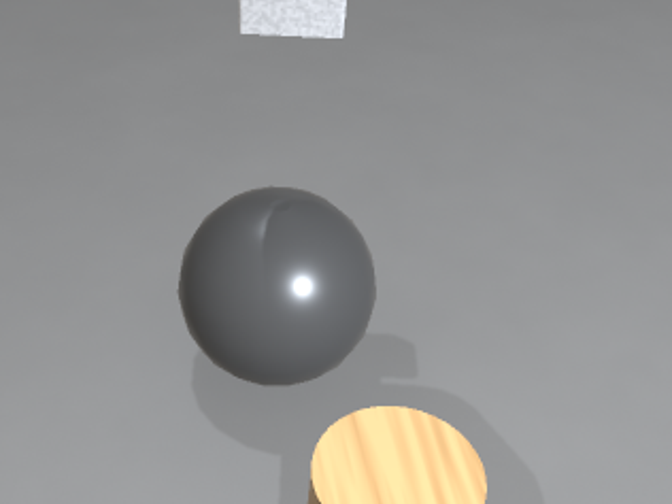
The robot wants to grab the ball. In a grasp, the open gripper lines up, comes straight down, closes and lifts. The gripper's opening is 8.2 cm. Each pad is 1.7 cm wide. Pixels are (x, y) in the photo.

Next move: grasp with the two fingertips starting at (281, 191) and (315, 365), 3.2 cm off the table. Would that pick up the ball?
Yes.
